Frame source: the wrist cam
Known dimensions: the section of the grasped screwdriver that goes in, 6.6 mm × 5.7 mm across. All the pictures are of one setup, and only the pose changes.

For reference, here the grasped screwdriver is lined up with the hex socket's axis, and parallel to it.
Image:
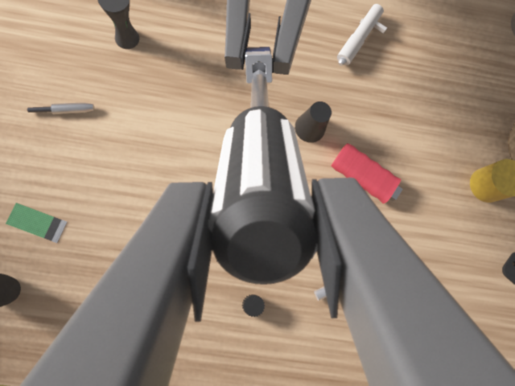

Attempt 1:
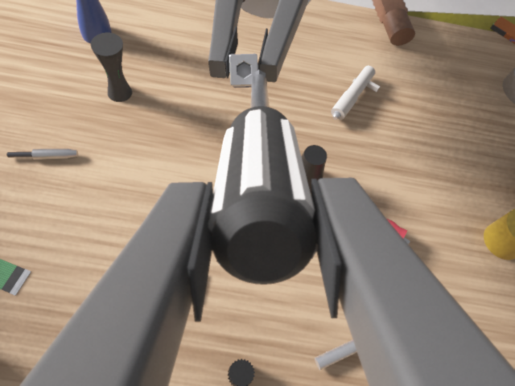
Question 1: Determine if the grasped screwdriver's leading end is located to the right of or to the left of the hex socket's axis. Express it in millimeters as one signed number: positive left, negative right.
-7
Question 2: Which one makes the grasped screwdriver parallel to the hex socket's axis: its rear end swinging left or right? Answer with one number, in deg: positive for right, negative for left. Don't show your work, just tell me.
0

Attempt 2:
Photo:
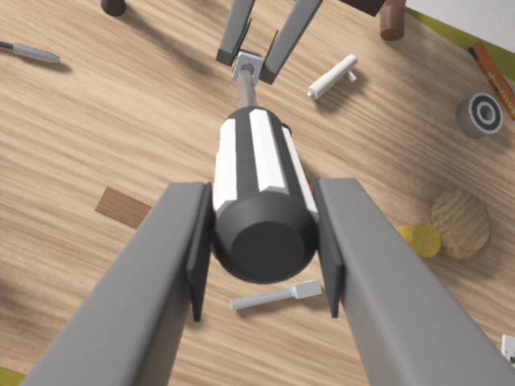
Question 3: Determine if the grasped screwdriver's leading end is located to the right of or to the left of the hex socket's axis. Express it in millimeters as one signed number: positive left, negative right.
2
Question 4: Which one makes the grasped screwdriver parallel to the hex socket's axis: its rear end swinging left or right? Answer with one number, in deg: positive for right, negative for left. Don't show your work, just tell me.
0

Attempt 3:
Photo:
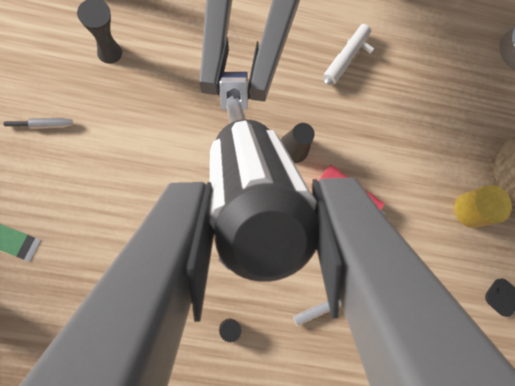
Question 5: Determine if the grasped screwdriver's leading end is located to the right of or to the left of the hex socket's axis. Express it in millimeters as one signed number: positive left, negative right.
0
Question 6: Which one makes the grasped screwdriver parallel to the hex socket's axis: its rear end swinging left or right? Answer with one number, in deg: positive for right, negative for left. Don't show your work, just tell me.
-5

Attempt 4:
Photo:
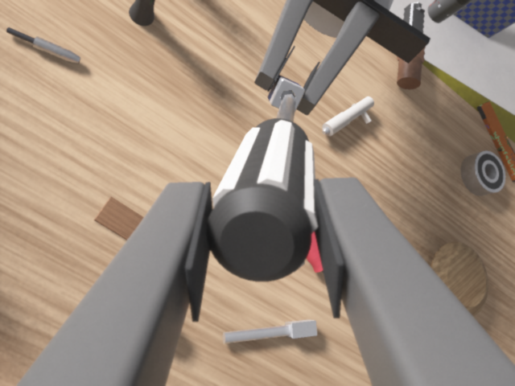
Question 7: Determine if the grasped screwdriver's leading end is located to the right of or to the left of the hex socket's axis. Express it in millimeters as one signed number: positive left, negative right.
1
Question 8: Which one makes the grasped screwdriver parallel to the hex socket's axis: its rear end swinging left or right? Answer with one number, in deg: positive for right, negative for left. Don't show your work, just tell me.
9

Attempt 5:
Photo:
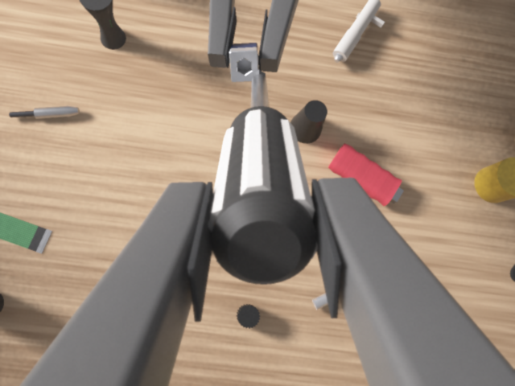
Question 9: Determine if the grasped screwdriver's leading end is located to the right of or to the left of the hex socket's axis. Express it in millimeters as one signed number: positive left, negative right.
-7
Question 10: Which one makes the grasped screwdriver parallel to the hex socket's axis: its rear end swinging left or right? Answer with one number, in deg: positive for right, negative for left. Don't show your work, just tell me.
0

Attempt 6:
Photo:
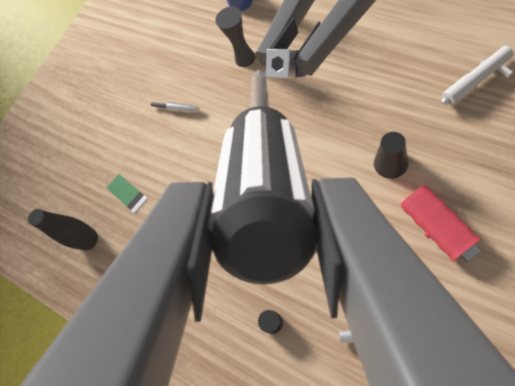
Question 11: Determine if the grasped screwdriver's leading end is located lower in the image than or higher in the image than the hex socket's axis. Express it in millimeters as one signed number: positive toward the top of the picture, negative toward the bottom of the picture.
-5
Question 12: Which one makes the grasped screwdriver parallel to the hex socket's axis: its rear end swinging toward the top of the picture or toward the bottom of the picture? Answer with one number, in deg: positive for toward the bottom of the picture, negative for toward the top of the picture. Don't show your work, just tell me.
-11

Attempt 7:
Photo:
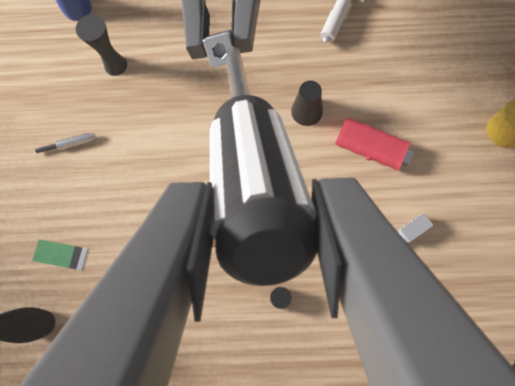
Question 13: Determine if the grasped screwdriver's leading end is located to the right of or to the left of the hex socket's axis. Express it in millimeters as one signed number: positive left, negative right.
-8
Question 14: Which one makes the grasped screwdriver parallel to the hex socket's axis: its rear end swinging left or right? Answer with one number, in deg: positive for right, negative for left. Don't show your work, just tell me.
-6
